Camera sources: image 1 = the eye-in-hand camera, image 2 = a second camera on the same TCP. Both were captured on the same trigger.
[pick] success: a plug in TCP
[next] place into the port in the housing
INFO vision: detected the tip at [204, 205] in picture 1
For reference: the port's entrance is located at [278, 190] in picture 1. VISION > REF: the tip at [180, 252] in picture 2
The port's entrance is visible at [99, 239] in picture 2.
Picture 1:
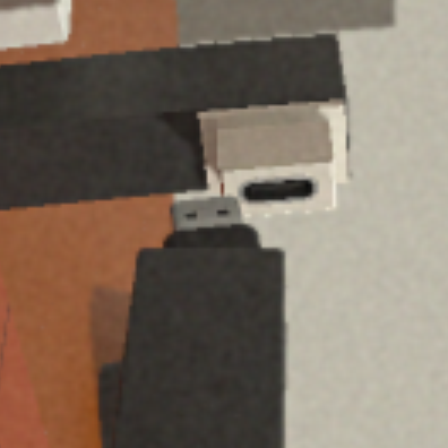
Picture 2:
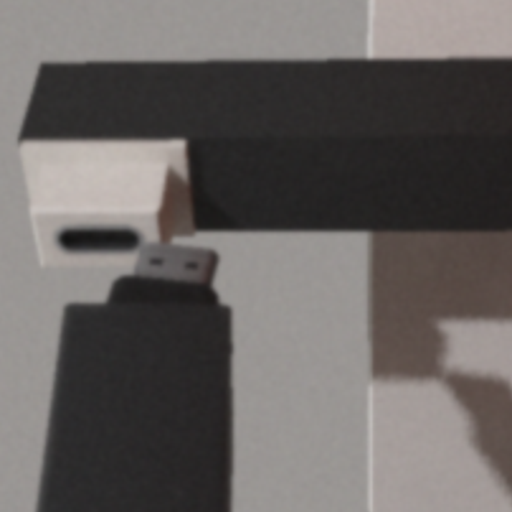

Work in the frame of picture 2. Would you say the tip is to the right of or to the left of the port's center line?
right

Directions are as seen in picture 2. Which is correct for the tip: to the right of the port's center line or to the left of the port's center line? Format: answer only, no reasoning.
right

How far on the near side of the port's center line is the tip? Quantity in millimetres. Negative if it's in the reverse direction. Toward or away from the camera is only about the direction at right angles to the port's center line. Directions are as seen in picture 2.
2

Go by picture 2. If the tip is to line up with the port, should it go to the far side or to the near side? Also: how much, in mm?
2 mm to the far side
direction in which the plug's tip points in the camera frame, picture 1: [-0.18, -0.70, 0.70]

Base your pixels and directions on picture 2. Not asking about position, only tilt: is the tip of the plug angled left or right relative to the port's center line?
right
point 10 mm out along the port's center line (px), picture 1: [282, 244]

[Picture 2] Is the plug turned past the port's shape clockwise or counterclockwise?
clockwise

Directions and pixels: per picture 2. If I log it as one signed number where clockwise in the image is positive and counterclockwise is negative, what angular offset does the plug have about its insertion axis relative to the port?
3.6°
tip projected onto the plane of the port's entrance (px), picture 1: [204, 195]
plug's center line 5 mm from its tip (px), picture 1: [208, 231]
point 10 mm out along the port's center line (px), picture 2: [85, 301]
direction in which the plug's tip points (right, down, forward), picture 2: [0.14, -0.71, 0.69]
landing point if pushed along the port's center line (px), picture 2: [182, 241]
